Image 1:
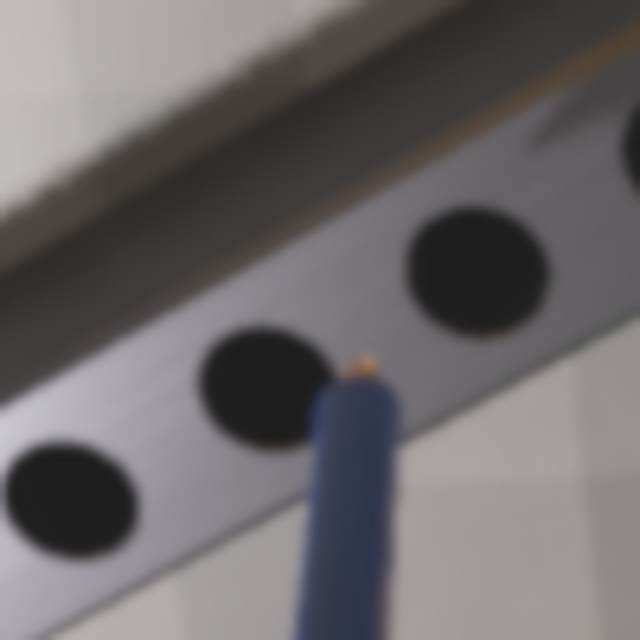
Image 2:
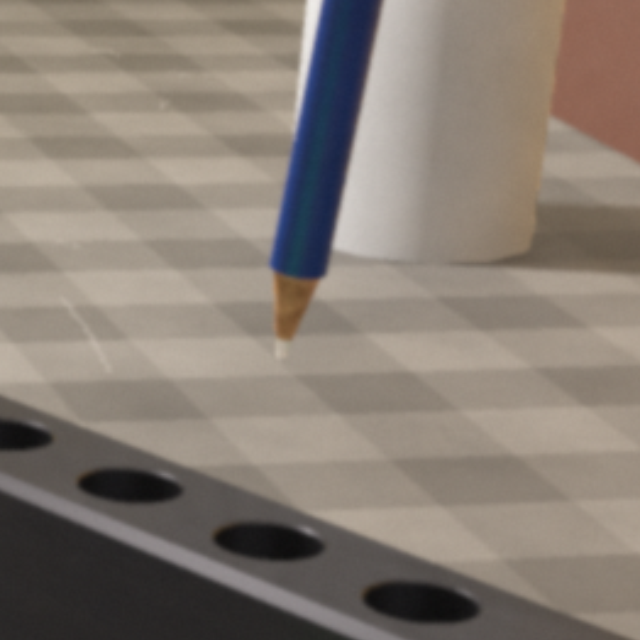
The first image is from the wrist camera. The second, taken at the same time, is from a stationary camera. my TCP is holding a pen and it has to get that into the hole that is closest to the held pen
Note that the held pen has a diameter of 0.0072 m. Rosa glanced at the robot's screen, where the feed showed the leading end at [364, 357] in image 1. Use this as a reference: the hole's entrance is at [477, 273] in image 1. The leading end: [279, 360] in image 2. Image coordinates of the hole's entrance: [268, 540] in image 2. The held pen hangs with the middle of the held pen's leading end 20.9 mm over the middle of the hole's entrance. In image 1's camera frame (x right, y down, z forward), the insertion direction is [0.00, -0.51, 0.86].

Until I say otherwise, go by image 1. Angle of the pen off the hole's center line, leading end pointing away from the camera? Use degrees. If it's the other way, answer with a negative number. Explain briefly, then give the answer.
If it were straight, the pen would be seen about 28° from end-on
It's seen about 23° from end-on
Its back end leans 28 - 23 = 5° nearer to the camera, so its leading end points further from the camera
Answer: 5
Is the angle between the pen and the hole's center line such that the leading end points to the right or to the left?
Left
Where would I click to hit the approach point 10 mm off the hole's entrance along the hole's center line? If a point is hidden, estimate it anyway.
[466, 319]
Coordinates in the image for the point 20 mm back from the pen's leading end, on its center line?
[357, 451]
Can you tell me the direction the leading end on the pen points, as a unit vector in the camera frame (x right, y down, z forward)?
[-0.10, -0.46, 0.88]
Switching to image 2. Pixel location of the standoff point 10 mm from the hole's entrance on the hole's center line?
[276, 464]
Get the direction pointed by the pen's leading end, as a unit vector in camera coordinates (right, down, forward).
[-0.11, 0.86, 0.50]
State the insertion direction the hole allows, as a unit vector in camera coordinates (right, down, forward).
[-0.04, 0.91, 0.42]
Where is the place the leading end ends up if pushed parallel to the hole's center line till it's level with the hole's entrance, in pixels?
[263, 518]
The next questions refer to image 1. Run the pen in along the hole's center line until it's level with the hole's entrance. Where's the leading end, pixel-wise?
[393, 258]
